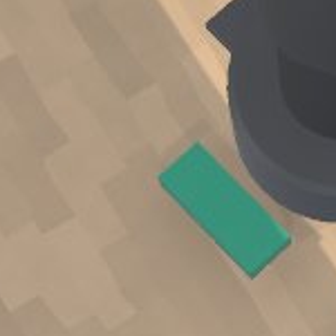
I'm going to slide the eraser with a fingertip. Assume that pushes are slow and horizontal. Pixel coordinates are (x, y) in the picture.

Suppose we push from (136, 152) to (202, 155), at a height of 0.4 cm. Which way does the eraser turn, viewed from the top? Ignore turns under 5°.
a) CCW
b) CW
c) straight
b
